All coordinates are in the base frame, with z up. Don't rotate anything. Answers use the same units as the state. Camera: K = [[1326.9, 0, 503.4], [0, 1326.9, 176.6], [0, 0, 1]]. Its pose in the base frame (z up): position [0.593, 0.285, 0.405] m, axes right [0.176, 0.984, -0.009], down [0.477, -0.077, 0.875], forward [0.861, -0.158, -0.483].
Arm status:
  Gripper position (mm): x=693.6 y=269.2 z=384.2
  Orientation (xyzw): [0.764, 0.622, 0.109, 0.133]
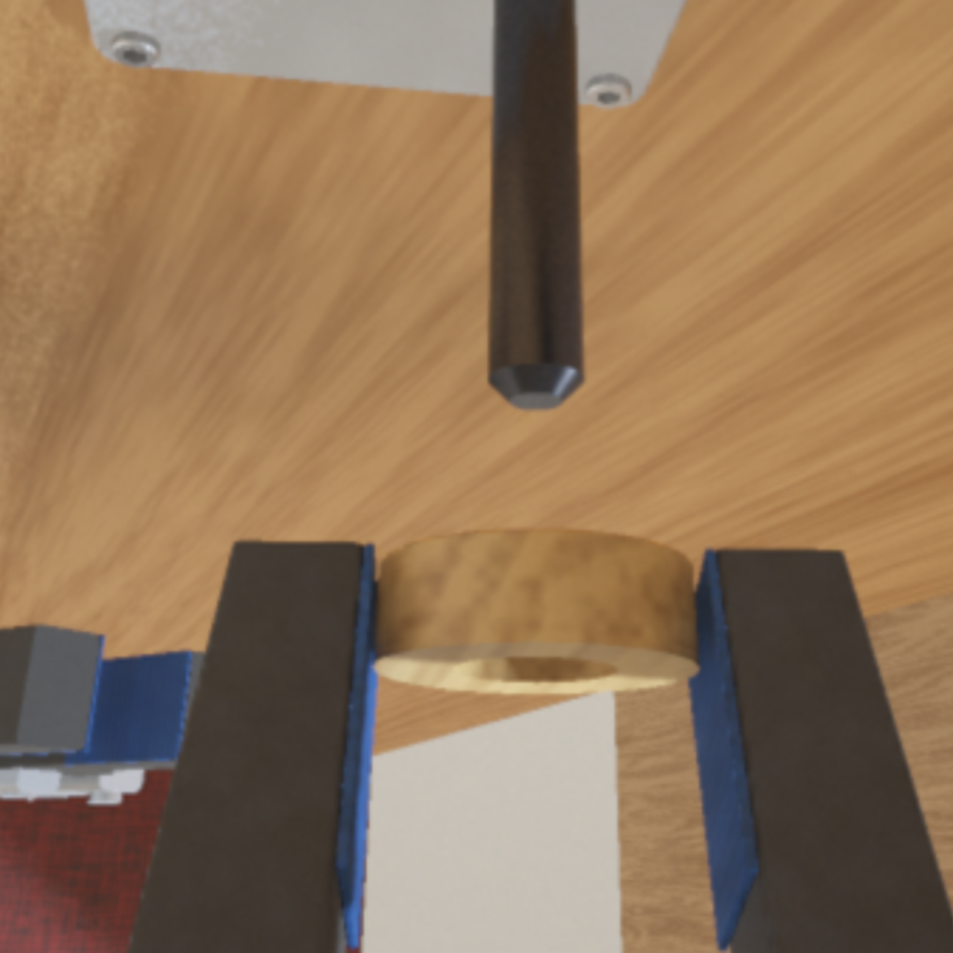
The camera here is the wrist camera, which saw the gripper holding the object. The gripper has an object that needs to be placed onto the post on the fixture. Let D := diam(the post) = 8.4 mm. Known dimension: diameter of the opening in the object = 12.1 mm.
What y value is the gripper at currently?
269.2 mm
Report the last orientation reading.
[0.764, 0.622, 0.109, 0.133]
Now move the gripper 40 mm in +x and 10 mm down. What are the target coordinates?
x=733.6 y=269.2 z=374.2
